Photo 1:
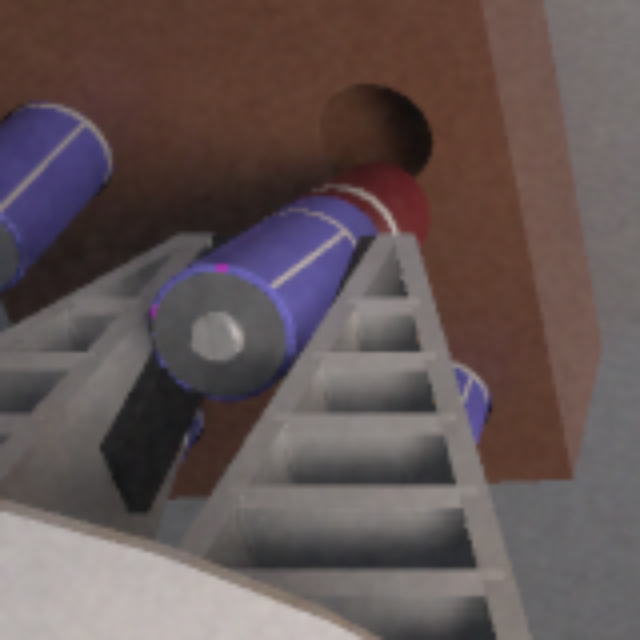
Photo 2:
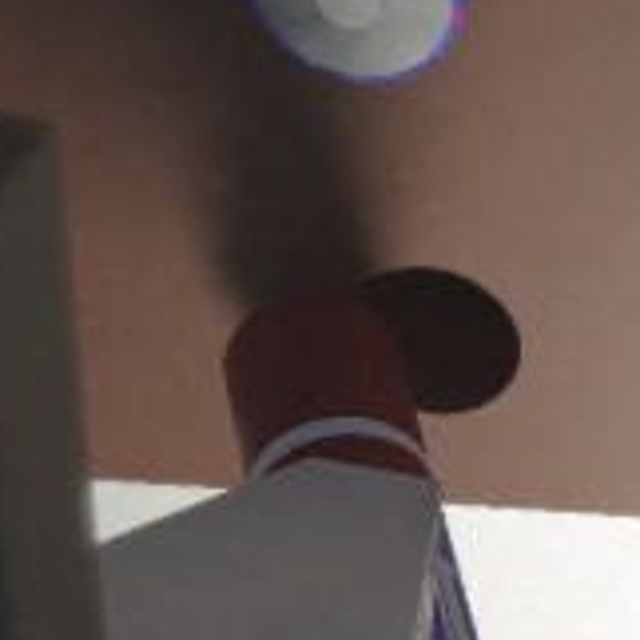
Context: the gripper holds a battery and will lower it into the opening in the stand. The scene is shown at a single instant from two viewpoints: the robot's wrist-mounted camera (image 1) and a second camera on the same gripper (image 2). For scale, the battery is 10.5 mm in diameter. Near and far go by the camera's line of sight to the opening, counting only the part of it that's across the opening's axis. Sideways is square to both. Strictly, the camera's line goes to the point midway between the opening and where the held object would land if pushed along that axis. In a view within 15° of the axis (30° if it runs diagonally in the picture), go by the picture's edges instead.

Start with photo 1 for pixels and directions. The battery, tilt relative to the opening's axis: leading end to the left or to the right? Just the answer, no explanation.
right
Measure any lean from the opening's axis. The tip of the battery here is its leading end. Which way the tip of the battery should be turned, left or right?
It should be turned to the left.
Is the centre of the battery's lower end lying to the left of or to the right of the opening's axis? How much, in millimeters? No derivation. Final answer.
right, 3.8 mm
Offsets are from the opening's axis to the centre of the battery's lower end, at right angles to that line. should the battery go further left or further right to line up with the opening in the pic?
further left
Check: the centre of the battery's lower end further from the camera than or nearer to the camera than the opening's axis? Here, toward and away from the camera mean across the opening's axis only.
further
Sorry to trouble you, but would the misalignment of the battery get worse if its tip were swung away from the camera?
Yes
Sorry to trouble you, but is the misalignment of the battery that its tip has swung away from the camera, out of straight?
Yes
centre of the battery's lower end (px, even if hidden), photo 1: [379, 212]
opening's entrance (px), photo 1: [376, 135]
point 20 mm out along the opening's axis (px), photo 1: [320, 232]
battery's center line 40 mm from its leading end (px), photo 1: [239, 320]
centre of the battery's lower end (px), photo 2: [311, 360]
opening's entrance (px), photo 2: [431, 342]
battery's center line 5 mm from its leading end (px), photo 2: [322, 407]
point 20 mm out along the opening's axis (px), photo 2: [385, 526]
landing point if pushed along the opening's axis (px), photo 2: [321, 329]
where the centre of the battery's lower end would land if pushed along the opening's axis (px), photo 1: [388, 195]
